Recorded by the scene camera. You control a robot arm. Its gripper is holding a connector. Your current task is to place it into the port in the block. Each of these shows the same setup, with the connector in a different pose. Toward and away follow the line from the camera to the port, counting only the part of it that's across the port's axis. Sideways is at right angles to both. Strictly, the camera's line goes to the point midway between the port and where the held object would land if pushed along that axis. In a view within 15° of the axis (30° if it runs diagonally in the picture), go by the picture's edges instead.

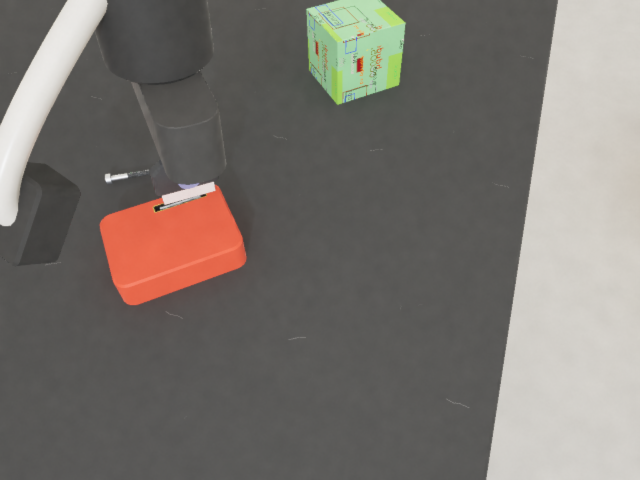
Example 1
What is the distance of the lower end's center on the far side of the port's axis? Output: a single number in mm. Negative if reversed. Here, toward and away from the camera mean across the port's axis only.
0.2
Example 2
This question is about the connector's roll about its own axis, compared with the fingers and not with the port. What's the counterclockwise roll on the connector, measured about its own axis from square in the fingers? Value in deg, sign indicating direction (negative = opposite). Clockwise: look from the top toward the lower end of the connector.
0
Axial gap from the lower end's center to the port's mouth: 2.4 mm

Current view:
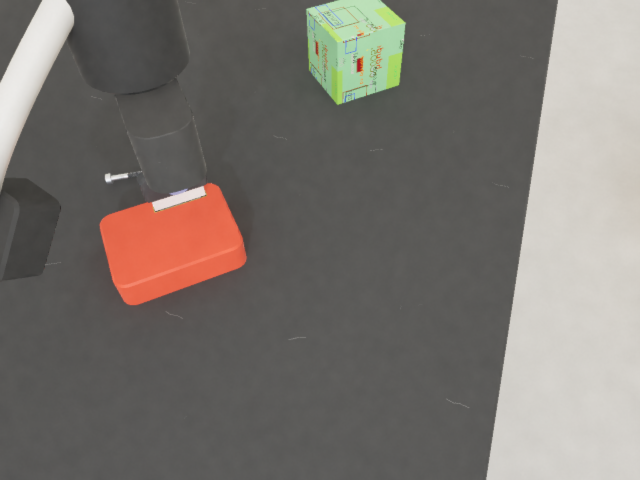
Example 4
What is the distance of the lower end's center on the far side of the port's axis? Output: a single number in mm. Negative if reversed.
0.0
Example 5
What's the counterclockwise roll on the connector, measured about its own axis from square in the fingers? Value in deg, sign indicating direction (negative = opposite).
0
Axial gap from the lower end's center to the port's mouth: 0.5 mm

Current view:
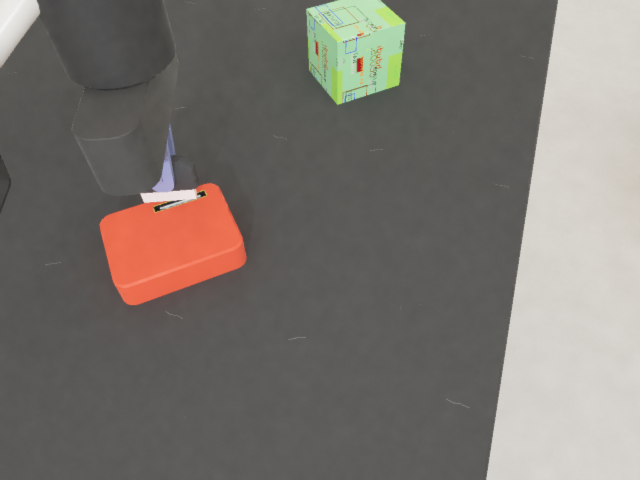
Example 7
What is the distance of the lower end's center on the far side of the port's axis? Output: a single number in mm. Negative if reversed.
-0.2
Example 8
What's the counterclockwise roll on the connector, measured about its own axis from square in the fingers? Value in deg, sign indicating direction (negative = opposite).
0
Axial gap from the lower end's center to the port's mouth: 5.0 mm

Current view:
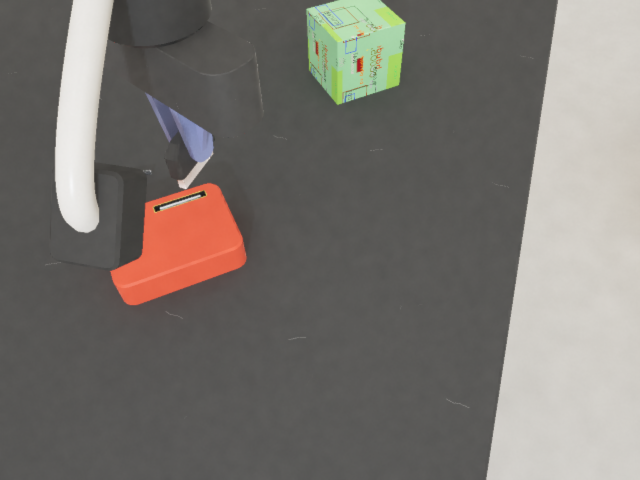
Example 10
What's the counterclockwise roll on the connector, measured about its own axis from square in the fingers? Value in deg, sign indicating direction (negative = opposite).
19
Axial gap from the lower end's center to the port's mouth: 22.8 mm

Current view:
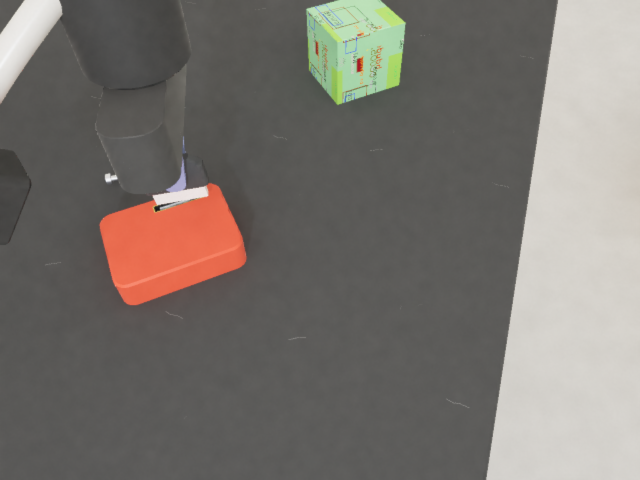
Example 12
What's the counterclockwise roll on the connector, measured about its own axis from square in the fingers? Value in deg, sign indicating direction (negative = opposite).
0
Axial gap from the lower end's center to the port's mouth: 2.6 mm

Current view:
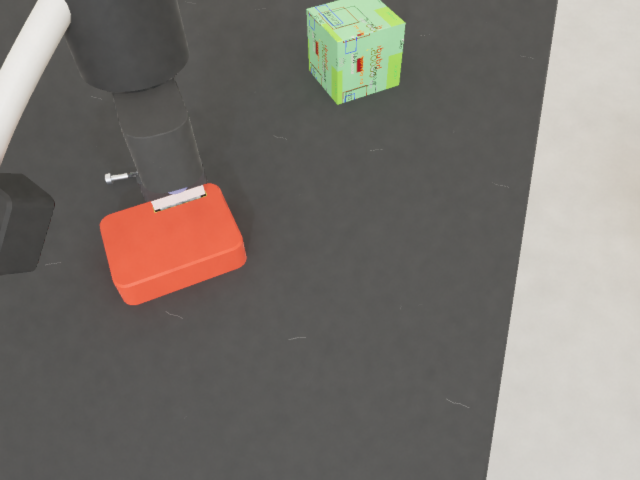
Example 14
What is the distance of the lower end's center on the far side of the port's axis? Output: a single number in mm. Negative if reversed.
0.0
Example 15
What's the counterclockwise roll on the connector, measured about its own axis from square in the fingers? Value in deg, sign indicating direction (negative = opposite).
2
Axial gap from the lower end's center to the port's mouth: 1.5 mm

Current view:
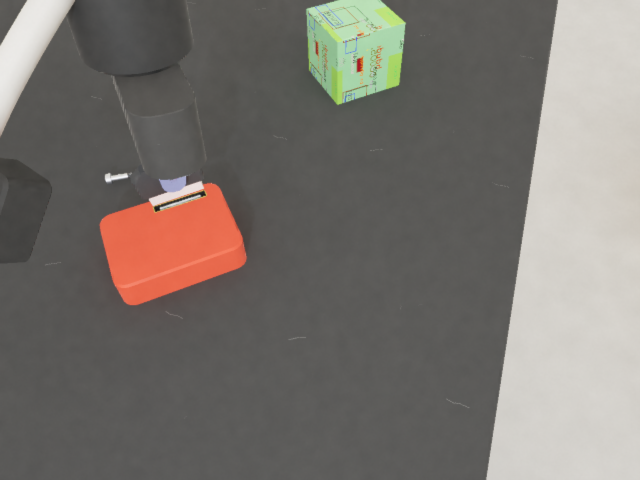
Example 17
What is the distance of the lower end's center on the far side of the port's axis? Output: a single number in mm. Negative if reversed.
-2.8
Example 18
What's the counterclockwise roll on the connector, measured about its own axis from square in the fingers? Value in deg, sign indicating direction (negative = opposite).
-5
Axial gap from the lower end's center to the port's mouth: 8.9 mm

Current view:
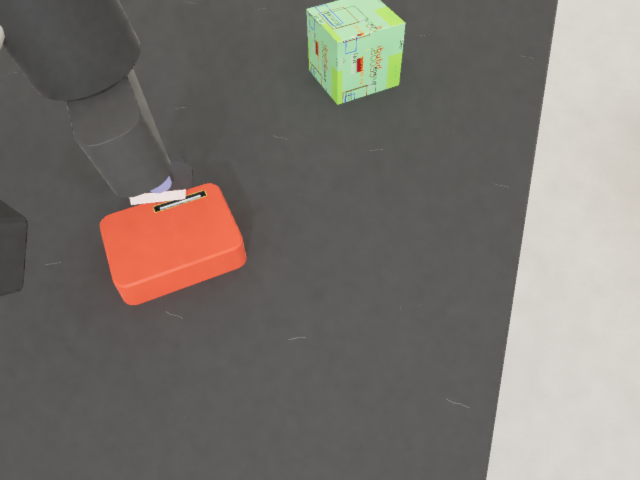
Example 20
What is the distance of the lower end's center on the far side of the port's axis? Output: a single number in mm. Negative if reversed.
-0.3
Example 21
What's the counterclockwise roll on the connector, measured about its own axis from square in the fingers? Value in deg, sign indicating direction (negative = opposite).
0
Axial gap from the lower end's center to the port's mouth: 7.5 mm
